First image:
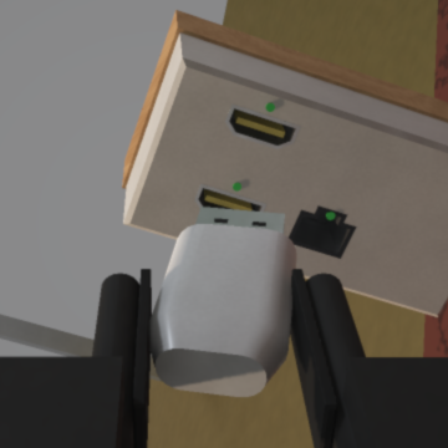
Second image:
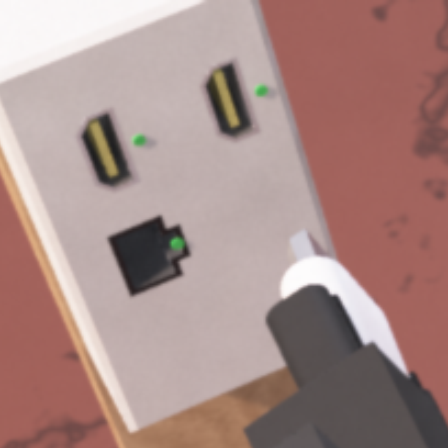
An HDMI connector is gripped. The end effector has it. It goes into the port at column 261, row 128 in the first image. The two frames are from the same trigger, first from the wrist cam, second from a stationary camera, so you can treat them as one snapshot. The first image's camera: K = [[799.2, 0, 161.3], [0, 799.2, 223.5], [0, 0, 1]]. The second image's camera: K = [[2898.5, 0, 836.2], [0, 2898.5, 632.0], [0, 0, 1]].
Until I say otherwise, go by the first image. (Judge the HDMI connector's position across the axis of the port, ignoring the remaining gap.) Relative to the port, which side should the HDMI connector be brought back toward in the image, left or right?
Right
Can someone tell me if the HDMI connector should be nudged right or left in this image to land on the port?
It should be nudged right.
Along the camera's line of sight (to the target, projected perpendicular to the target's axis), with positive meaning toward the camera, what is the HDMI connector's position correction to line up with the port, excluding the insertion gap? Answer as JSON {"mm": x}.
{"mm": -3.2}
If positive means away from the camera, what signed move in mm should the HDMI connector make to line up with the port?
+3.2 mm
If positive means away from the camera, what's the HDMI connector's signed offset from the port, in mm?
-3.2 mm
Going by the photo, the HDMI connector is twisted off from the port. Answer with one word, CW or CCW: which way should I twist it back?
CW
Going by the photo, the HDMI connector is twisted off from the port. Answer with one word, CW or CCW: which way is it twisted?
CCW
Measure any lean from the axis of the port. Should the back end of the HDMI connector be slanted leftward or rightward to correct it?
It should be slanted rightward.
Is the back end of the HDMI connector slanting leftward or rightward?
It slants leftward.
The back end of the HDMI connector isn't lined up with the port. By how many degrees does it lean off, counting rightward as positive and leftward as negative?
-12°
